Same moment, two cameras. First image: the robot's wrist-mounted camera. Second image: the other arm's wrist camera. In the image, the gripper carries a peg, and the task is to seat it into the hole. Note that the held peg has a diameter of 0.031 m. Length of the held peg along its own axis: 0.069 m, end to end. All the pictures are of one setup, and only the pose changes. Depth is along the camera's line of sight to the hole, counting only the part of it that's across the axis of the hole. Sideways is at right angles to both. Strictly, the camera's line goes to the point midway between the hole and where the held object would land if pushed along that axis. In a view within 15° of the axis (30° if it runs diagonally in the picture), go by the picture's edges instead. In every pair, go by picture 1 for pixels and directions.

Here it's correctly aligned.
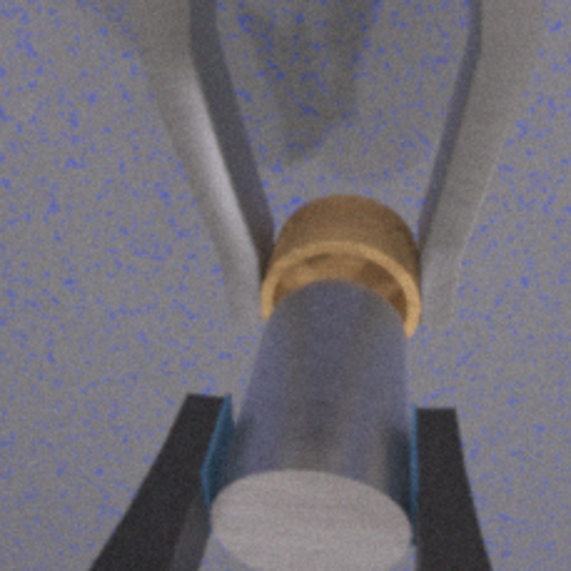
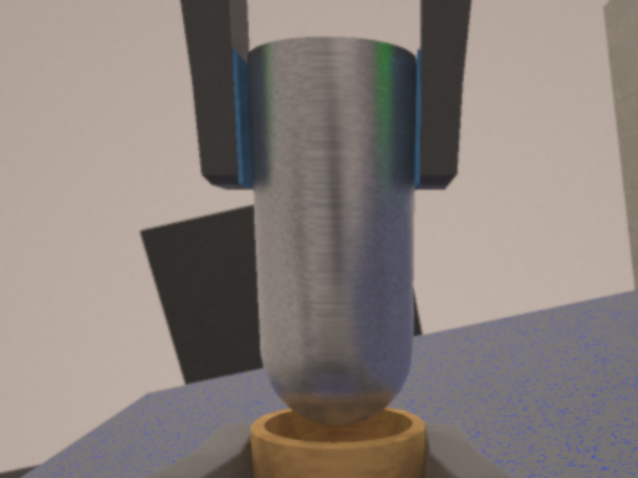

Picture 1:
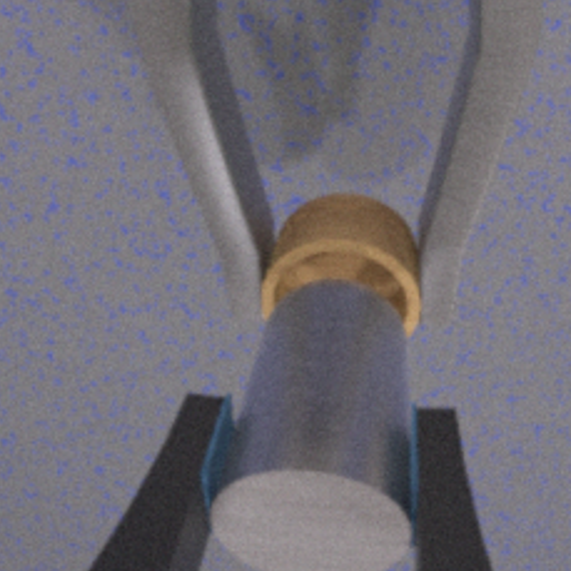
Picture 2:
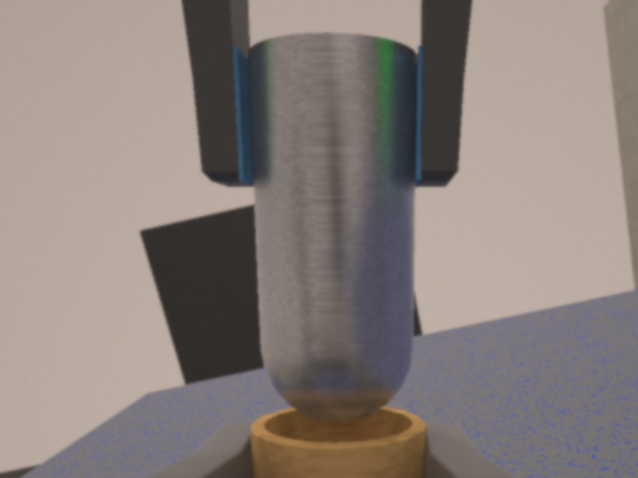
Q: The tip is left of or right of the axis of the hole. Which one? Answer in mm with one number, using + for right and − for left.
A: 0.0

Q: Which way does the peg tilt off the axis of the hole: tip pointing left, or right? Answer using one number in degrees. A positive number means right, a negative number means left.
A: 0

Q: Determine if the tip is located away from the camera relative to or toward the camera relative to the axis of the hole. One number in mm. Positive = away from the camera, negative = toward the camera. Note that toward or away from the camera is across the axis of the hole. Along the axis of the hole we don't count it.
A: 0.1

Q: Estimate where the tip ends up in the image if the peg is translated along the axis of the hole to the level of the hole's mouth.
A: (339, 307)

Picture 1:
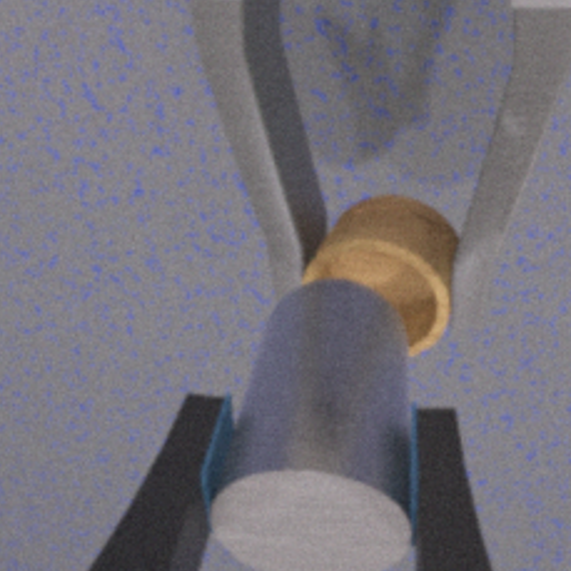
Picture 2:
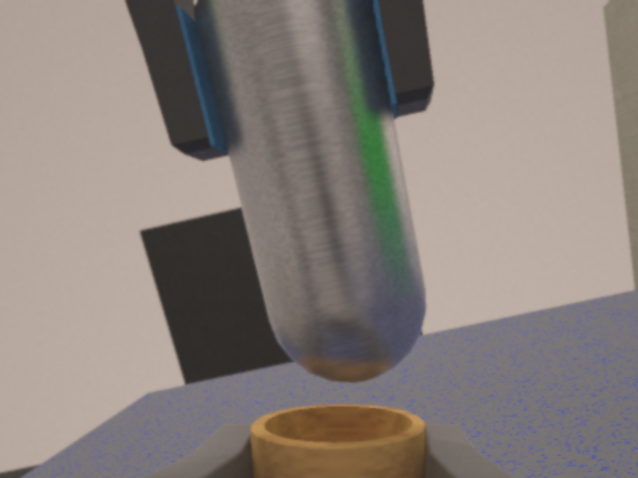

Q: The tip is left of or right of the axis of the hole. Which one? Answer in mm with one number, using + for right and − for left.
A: -6.7

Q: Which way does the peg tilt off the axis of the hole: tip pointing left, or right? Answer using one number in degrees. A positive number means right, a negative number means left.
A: -11

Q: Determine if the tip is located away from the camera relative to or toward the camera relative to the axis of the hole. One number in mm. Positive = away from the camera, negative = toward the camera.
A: -2.0

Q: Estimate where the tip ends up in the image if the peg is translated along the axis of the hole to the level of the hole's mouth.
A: (351, 286)

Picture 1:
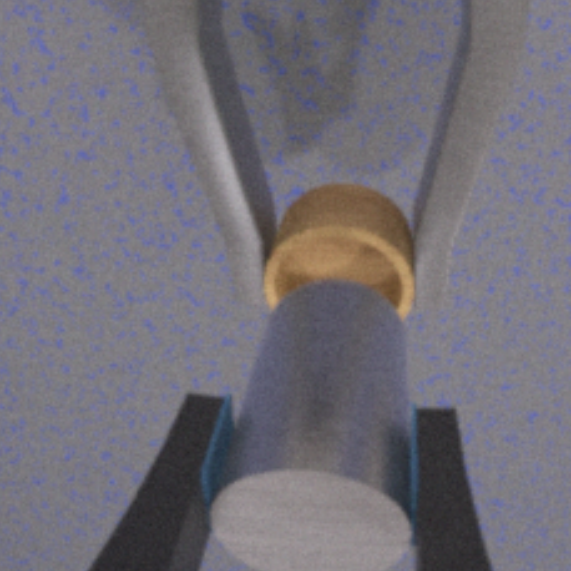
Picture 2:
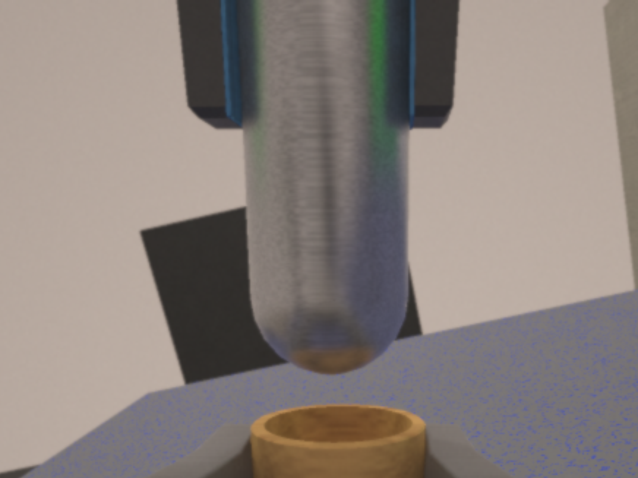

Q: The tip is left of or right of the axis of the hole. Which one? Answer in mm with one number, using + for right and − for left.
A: 0.9

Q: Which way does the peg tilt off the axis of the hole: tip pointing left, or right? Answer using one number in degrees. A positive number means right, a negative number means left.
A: 0

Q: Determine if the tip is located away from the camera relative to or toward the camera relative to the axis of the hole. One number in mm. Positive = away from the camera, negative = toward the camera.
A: -1.9

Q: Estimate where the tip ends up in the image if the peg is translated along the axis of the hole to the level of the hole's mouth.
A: (342, 284)

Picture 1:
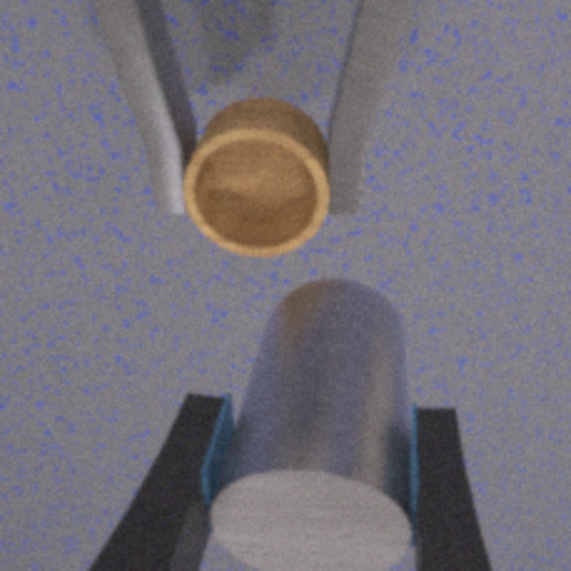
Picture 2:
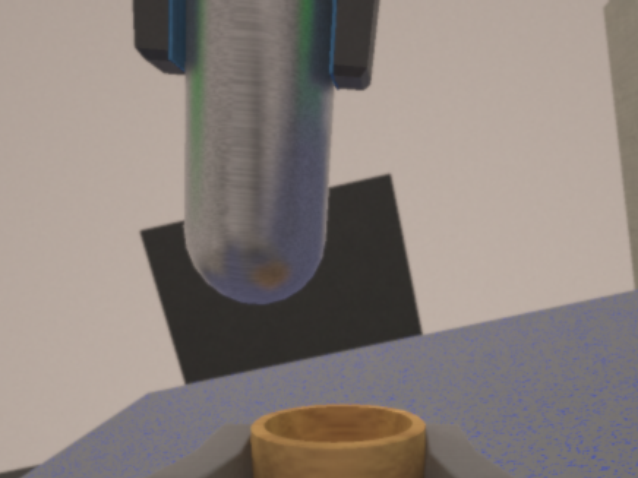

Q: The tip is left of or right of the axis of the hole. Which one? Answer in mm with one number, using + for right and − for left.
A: 22.3

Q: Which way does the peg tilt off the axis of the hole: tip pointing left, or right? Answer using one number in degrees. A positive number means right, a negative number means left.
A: 5

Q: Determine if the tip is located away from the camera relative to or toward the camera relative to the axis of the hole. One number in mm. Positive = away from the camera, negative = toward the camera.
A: 16.6

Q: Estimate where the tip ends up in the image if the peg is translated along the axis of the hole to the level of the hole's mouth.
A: (338, 260)
